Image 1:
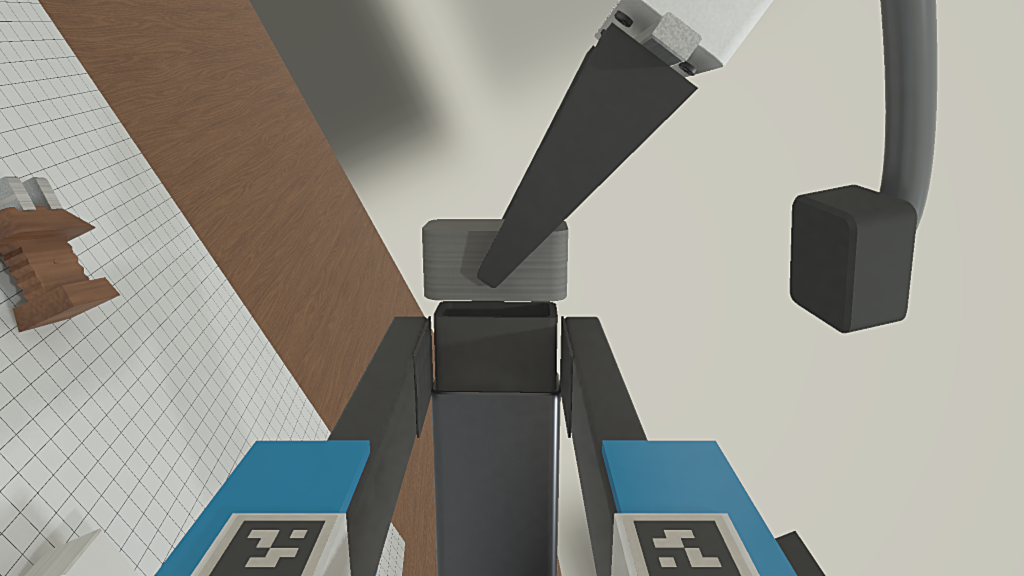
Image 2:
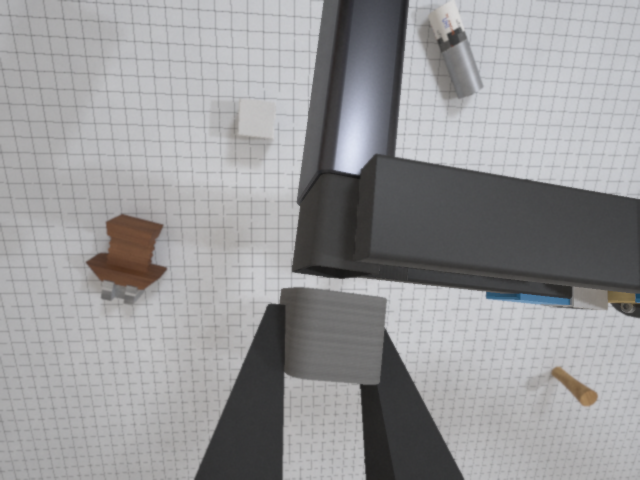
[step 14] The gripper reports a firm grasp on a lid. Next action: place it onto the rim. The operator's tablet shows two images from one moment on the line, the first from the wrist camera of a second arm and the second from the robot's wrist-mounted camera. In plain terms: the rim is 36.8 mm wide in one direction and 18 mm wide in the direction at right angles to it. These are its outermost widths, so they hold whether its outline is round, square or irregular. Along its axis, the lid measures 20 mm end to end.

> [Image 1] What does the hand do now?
It's lined up and straight, so guide it straight on.
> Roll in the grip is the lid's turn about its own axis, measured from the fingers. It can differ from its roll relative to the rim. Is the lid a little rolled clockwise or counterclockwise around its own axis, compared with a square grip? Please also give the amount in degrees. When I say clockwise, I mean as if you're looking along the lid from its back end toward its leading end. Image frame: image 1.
0°
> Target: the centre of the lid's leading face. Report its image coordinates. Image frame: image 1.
x=496, y=290
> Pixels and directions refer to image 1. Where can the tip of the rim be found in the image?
x=496, y=309
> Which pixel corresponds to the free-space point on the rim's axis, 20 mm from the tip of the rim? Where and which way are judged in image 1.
x=496, y=244
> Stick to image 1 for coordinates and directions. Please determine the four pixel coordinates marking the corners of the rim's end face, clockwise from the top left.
x=440, y=300, x=555, y=301, x=558, y=318, x=431, y=317
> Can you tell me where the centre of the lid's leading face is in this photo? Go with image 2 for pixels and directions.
x=327, y=292
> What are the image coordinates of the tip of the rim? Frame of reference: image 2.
x=329, y=272
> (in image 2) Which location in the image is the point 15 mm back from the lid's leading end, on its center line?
x=320, y=345
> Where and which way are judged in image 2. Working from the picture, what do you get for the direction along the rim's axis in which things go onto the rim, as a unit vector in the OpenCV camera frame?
[0.12, -0.98, 0.16]
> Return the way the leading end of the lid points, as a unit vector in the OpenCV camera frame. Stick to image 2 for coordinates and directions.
[0.12, -0.98, 0.16]
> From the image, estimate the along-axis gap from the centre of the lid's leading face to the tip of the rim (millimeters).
5.7
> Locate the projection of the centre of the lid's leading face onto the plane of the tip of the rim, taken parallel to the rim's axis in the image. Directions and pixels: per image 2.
x=329, y=272
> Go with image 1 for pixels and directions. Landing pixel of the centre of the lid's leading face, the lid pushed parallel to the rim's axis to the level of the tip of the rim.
x=496, y=309
